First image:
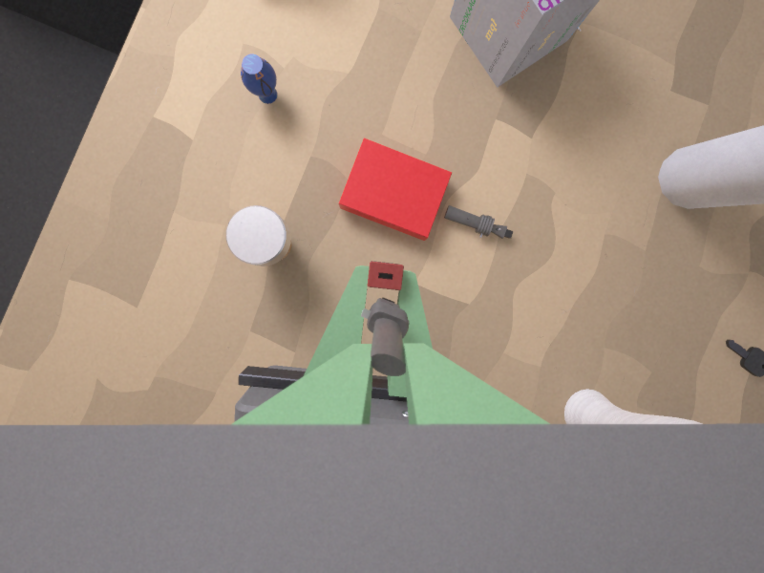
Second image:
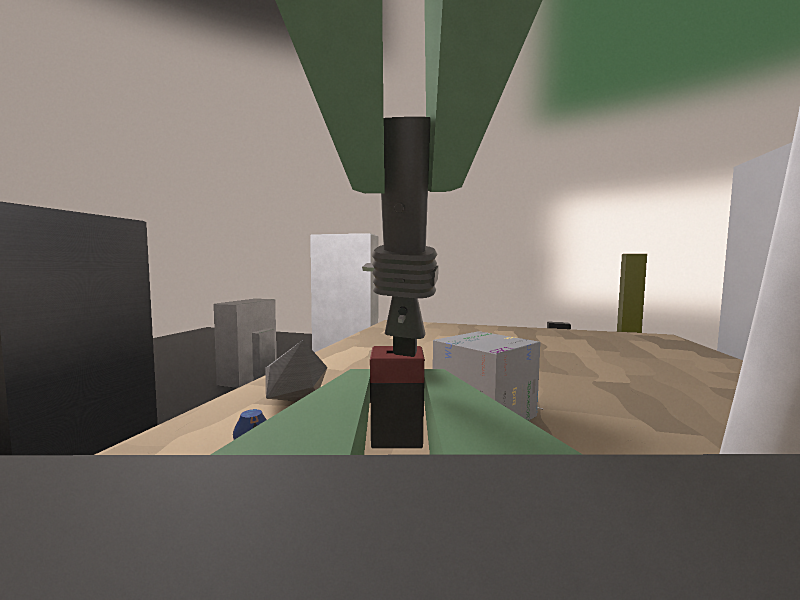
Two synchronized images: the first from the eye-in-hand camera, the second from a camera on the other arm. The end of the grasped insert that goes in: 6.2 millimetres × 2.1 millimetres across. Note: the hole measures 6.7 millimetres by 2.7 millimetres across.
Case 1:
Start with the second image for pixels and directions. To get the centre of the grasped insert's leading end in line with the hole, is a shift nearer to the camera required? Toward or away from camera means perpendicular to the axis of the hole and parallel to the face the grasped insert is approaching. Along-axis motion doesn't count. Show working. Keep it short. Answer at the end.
Tip at [405, 354], hole at [397, 352]
Gap along the axis ≈ 3.4 mm
Pushed straight in, it lands at [405, 365]
Its miss has a component of 13.7 px nearer to the camera
Scale that way ≈ 1.22 px/mm
Offset = 13.7 / 1.22 = 11.2 mm
So: no

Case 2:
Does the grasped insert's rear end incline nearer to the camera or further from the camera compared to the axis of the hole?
nearer

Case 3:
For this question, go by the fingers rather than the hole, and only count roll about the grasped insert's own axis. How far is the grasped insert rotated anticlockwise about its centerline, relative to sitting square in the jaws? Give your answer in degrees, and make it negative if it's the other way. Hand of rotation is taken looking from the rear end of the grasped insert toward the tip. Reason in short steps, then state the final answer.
Across its tip, its midline runs from [395, 352] to [414, 355]
Square in the fingers, that would run from [395, 354] to [414, 353]
So it's rolled about 23° clockwise
So: -23

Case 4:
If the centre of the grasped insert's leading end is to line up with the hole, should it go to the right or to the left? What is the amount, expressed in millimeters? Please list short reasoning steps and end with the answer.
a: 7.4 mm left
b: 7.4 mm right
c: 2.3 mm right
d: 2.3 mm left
Tip at [405, 354], hole at [397, 352]
Gap along the axis ≈ 3.4 mm
Pushed straight in, it lands at [405, 365]
Its miss has a component of 7.8 px to the right
Scale that way ≈ 3.42 px/mm
Offset = 7.8 / 3.42 = 2.3 mm
So: d

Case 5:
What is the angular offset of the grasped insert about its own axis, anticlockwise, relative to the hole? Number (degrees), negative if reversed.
-15

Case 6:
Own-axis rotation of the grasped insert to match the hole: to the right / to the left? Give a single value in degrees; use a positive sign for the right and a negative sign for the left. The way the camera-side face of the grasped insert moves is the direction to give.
15

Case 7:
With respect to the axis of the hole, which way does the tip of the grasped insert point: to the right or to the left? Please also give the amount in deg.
right, 1°

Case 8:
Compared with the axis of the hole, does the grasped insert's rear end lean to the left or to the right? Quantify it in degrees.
left, 1°
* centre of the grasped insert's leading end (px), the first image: [387, 301]
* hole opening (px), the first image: [385, 276]
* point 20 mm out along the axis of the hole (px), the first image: [387, 278]
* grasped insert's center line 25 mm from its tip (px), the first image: [387, 322]
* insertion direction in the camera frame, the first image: [-0.03, -0.08, 1.00]
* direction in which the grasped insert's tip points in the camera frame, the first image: [0.01, -0.28, 0.96]
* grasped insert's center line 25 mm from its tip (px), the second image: [404, 266]
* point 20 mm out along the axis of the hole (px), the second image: [397, 287]
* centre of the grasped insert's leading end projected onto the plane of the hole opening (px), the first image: [387, 300]

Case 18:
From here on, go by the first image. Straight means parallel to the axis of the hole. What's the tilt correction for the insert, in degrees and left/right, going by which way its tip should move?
2° left

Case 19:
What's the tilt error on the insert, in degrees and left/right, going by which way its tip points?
2° right

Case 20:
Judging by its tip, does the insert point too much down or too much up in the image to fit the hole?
up

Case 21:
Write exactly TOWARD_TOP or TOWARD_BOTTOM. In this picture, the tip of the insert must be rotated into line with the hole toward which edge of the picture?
TOWARD_BOTTOM
